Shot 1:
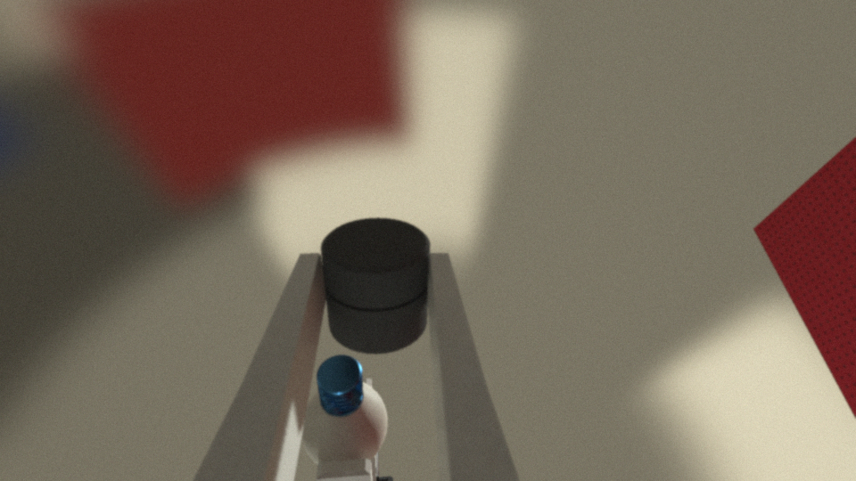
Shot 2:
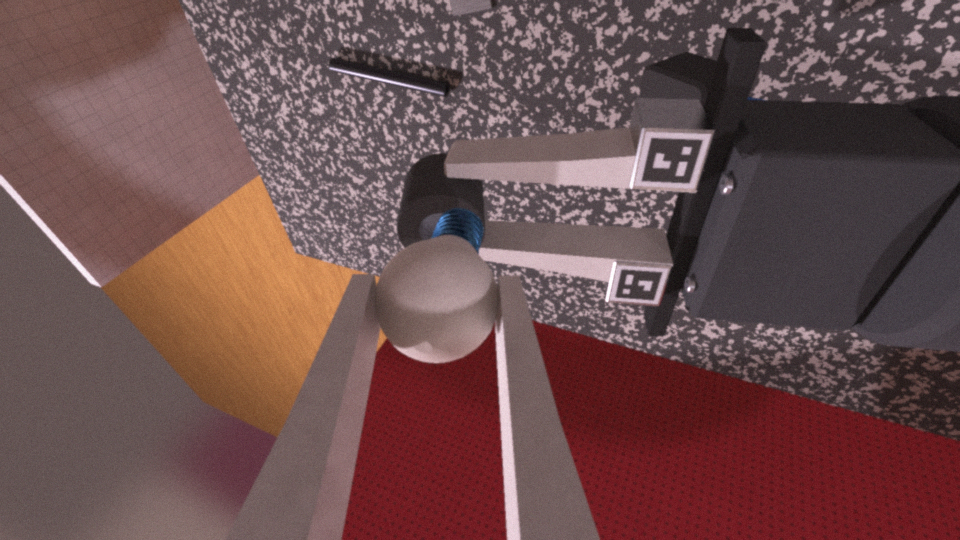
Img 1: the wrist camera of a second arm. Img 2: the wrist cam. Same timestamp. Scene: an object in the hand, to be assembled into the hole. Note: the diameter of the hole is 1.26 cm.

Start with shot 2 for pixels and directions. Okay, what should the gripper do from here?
Swing the object's back end 10 deg to the right, pivoting on its leading end. Shift the object 5.3 mm to the left and 10.8 mm away from the viewer. Then guide it straight in.
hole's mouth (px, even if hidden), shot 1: (378, 319)
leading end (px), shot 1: (339, 372)
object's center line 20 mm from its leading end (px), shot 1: (343, 411)
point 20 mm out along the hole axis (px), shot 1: (380, 374)
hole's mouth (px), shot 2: (440, 231)
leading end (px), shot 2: (461, 226)
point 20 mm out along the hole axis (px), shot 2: (437, 279)
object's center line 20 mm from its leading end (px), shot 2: (444, 278)
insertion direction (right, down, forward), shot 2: [-0.02, -0.66, 0.75]
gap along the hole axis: 12.0 mm
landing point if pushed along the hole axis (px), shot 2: (461, 200)
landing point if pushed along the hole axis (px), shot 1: (335, 337)
